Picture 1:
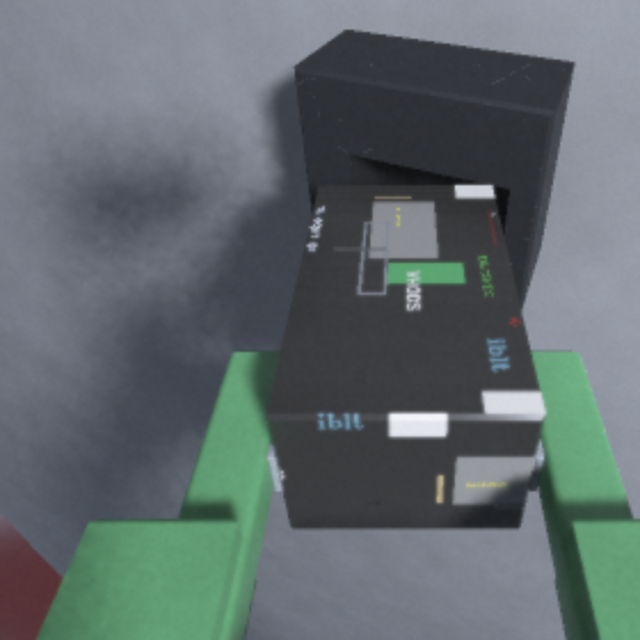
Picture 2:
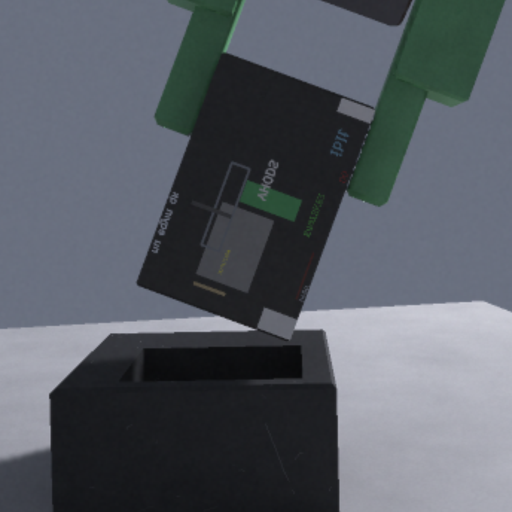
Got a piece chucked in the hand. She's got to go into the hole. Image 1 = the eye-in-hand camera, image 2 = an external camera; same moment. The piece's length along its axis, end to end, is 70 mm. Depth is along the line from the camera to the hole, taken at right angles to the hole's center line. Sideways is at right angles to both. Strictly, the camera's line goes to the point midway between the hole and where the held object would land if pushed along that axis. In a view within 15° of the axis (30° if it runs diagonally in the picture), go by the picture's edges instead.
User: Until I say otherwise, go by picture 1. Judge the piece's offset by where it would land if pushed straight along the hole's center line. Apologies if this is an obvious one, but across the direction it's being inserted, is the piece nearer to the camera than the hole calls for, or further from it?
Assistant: nearer
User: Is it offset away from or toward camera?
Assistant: Toward
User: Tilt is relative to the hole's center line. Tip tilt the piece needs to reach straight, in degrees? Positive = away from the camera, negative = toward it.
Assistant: -10.6°
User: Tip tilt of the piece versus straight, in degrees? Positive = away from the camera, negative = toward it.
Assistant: +10.6°
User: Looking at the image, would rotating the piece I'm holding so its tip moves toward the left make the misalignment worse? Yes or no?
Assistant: Yes
